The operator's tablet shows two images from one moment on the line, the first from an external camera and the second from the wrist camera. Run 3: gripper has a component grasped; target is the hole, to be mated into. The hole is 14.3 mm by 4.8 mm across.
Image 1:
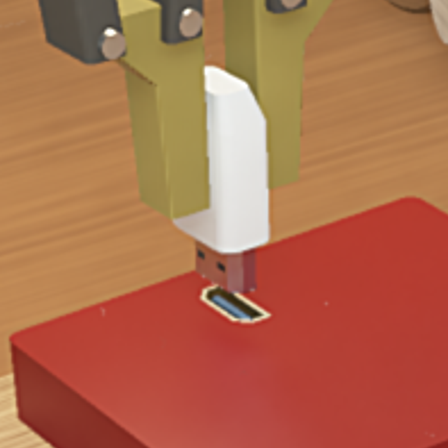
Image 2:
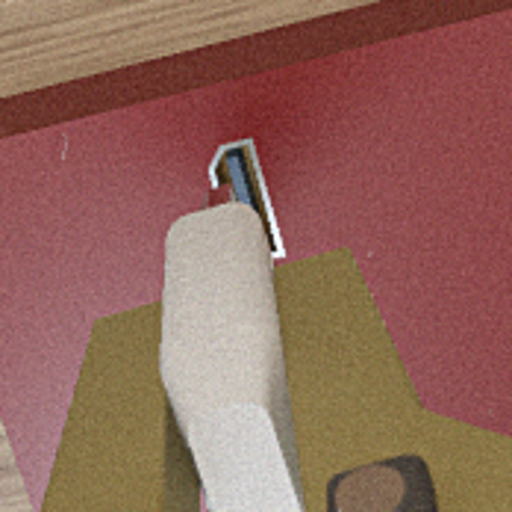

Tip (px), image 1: (222, 279)
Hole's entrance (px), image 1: (231, 304)
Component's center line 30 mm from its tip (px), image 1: (216, 120)
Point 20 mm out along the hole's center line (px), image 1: (224, 201)
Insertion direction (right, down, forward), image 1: [0.09, 0.91, 0.40]
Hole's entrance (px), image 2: (244, 203)
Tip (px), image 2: (229, 242)
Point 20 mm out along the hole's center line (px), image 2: (246, 294)
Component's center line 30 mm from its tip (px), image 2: (240, 412)
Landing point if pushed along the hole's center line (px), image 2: (229, 216)
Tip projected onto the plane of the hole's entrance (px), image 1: (225, 310)
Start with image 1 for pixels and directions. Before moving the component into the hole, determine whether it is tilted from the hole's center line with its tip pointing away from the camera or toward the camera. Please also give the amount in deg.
Toward, 1°
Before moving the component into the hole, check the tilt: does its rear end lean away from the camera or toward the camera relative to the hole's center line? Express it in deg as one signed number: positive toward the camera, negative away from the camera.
-1
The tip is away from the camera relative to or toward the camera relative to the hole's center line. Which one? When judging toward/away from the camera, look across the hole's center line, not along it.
Toward
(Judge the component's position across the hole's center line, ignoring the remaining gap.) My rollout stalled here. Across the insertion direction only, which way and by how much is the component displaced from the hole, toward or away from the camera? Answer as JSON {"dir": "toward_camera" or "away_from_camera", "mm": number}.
{"dir": "toward_camera", "mm": 2.2}
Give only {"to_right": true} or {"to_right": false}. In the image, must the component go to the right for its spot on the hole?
{"to_right": true}
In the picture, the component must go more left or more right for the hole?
More right
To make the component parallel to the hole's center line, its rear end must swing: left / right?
Left
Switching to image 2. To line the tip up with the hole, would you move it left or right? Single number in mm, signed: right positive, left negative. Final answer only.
1.8
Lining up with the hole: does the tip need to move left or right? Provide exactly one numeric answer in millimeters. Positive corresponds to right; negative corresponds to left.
1.8
